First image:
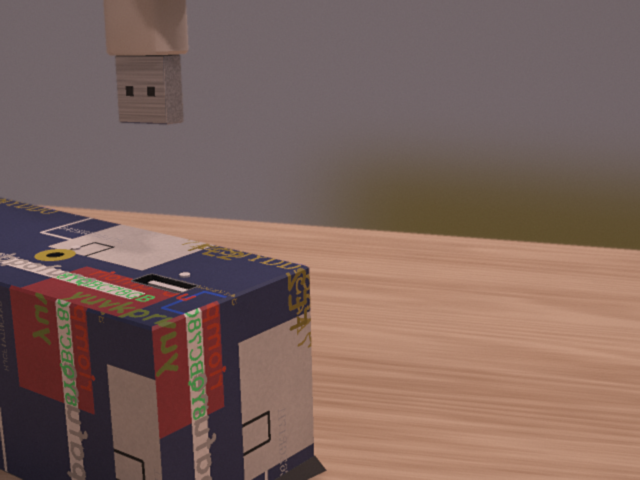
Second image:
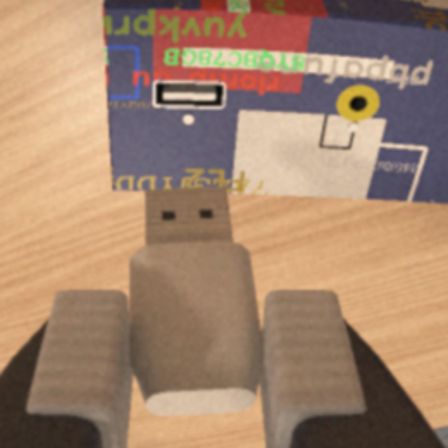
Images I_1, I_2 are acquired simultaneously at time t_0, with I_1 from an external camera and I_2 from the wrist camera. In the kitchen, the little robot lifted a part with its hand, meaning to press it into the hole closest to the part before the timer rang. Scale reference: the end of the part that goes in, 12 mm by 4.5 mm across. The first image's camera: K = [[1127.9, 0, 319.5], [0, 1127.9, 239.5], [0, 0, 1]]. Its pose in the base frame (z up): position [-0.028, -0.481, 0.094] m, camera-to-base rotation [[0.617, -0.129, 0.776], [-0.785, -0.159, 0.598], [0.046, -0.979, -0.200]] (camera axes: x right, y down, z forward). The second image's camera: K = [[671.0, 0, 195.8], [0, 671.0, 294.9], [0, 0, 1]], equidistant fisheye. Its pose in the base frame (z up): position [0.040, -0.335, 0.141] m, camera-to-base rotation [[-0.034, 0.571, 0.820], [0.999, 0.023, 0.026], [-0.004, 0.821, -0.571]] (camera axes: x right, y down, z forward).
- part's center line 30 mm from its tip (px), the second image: (198, 373)
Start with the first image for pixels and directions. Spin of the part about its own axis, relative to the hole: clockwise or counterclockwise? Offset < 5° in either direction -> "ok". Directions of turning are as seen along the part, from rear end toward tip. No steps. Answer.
ok
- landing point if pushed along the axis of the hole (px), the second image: (187, 89)
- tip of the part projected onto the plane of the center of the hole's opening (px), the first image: (161, 285)
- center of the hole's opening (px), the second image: (189, 94)
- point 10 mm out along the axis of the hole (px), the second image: (188, 124)
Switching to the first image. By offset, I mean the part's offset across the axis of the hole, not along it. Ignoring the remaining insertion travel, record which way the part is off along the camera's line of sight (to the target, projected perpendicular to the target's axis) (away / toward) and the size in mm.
Toward, 1.0 mm
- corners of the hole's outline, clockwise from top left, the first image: (131, 280), (151, 274), (198, 286), (178, 293)
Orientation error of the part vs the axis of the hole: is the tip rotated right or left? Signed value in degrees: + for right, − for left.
0
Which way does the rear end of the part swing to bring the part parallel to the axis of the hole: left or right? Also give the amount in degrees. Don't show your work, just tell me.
0°
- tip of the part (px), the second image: (185, 197)
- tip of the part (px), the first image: (151, 122)
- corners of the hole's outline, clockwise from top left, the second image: (154, 81), (224, 84), (222, 107), (154, 105)
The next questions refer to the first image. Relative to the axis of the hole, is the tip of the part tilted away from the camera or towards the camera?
towards
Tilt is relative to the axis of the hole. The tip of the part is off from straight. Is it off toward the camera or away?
toward
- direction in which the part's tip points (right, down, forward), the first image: [0.03, 0.98, 0.19]
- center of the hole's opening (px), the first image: (164, 283)
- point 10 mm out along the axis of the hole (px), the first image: (161, 232)
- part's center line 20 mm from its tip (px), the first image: (144, 8)
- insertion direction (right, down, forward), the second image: [0.00, -0.75, 0.66]
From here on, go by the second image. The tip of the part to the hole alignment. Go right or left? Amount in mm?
right, 0.3 mm
